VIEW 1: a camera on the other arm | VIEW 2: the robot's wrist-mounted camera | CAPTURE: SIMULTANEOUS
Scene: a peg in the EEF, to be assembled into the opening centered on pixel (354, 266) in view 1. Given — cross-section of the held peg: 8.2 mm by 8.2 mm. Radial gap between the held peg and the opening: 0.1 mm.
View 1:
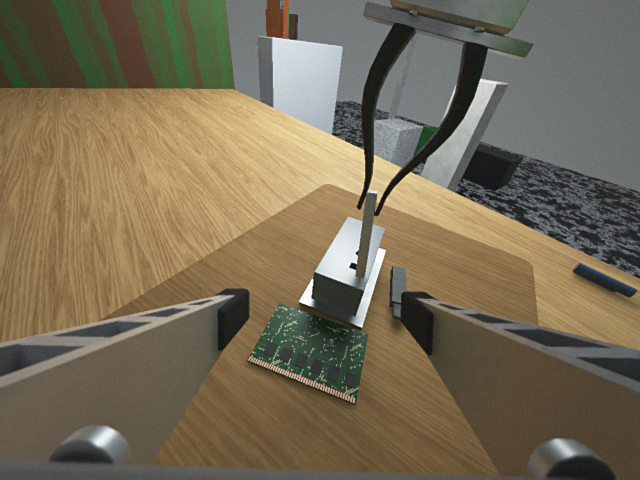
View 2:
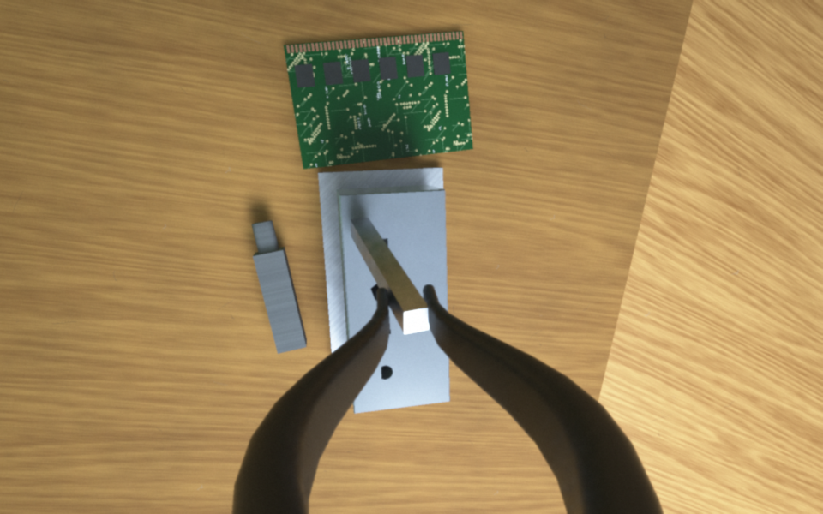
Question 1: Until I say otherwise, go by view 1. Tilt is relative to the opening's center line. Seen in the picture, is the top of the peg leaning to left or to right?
left
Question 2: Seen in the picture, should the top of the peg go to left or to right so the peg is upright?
right
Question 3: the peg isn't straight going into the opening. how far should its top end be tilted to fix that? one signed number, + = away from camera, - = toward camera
-16°
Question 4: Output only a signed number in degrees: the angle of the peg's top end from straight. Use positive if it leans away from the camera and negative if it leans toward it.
16
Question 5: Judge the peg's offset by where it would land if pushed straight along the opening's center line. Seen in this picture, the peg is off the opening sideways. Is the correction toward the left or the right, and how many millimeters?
Toward the left, 7.5 mm
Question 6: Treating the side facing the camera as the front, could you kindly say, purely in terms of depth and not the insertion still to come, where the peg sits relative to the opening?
In front of it
